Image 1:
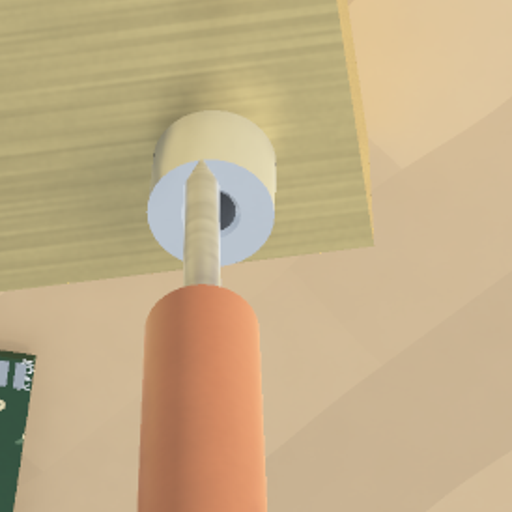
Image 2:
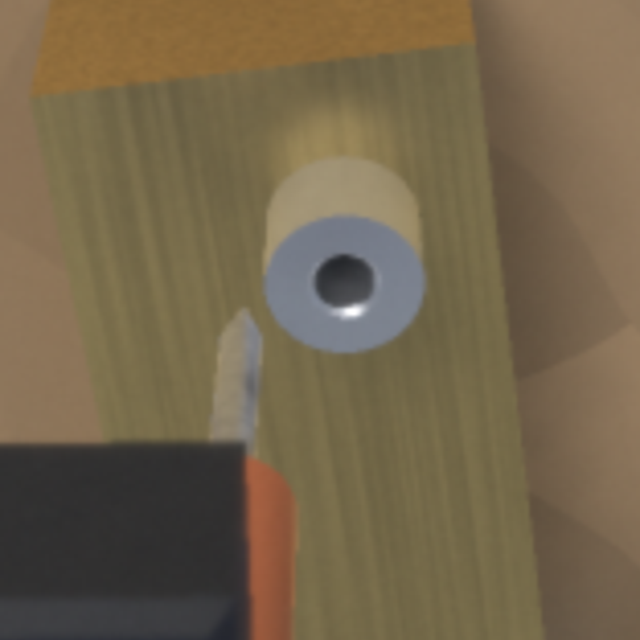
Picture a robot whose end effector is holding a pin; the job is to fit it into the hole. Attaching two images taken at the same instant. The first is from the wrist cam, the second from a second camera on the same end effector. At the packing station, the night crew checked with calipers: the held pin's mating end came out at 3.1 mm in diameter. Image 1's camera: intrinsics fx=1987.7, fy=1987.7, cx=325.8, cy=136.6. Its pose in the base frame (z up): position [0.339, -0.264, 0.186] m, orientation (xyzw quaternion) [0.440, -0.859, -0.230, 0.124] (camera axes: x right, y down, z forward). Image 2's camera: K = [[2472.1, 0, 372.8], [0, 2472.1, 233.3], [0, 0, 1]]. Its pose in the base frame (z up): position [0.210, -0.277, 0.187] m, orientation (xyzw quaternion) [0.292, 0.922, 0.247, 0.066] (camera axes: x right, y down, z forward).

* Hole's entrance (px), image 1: (210, 213)
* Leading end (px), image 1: (201, 161)
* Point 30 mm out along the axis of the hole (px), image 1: (196, 415)
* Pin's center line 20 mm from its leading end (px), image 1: (201, 284)
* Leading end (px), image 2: (243, 310)
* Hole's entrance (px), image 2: (344, 285)
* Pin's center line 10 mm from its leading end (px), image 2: (238, 380)
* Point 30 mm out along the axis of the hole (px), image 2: (350, 527)
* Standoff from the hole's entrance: 2.8 mm
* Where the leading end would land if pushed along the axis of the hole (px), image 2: (244, 290)
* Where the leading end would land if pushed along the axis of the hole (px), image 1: (203, 145)
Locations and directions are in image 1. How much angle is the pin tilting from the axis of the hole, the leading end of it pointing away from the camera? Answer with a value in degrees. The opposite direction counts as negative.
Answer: 1
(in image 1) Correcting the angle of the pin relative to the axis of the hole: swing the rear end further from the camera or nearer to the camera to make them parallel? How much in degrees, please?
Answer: 1° further
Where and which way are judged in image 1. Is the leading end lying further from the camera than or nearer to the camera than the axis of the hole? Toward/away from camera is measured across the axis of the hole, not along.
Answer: Nearer
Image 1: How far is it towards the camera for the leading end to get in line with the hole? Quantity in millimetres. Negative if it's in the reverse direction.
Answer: -7.3
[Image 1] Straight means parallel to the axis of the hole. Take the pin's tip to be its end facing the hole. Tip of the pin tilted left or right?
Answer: Left
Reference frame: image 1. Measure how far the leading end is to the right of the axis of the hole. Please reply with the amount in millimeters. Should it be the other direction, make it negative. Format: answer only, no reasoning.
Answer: -1.2
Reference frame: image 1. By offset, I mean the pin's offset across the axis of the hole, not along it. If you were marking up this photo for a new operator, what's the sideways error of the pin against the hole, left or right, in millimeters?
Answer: Left, 1.2 mm
